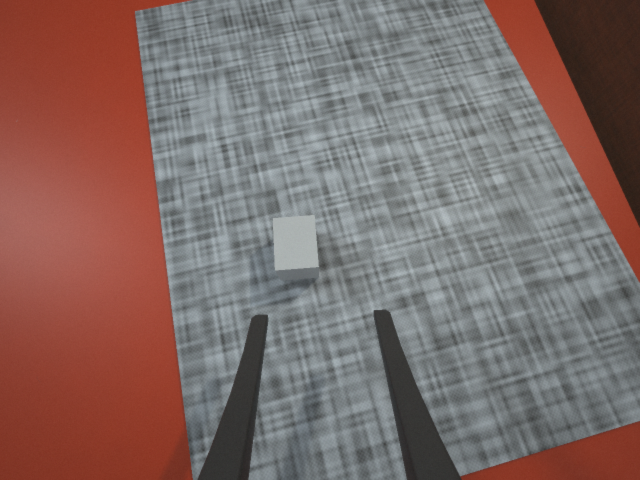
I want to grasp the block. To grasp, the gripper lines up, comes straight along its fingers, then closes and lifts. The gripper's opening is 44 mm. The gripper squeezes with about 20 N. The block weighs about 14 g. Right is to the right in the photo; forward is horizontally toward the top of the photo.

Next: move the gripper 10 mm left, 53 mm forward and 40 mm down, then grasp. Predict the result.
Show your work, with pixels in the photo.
Open fingertips: (266, 229) and (342, 226)
Their height above the table: 5 mm
Way in: clear.
The fingers overlap it by 34 mm from their tips.
Width at the pads: 21 mm
Once gripped, the pads press on it head-on.
Weight: about 14 g
Center of mass: (297, 249)
The pads can hold that.
Answer: It's held firmly, and lifts cleanly.

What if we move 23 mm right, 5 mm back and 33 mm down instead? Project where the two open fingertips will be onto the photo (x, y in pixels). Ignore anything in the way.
(322, 332) and (409, 328)

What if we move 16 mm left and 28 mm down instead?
(243, 322) and (332, 318)
